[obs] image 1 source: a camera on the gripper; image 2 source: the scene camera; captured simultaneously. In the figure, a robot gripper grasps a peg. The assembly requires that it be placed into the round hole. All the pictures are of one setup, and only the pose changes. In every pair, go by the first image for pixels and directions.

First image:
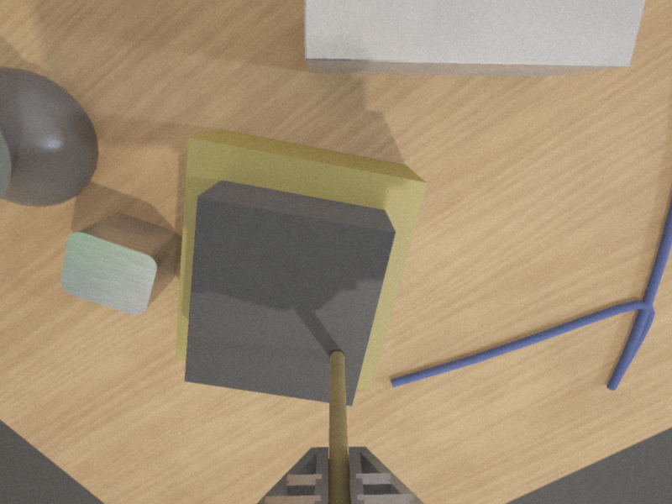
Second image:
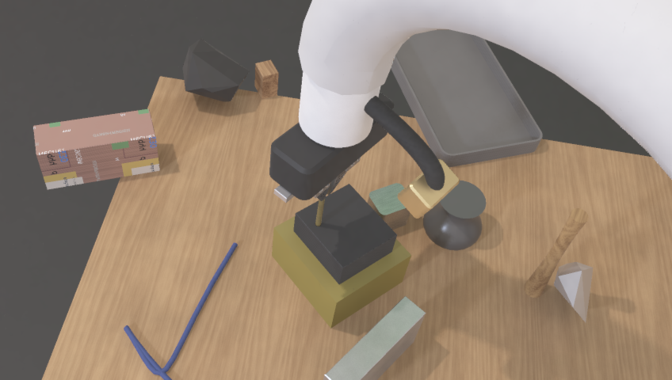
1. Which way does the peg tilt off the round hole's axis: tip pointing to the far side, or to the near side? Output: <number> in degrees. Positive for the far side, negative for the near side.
0

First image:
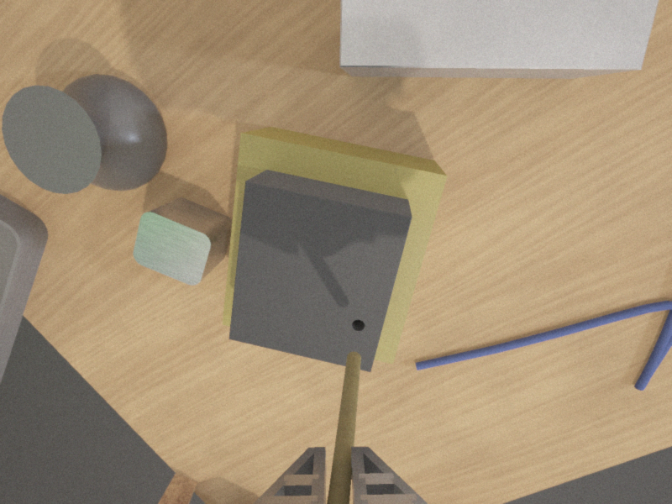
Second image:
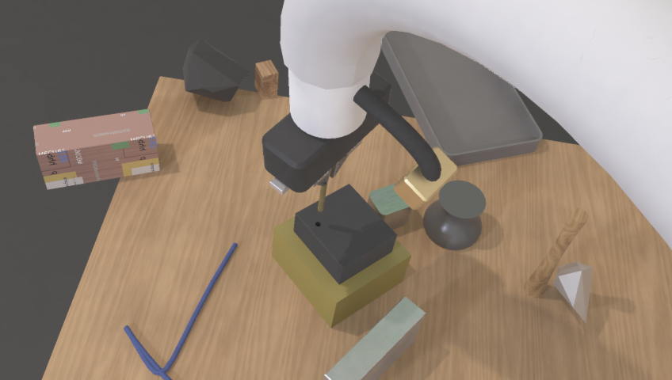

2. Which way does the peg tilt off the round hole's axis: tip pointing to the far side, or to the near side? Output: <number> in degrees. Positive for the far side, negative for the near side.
0
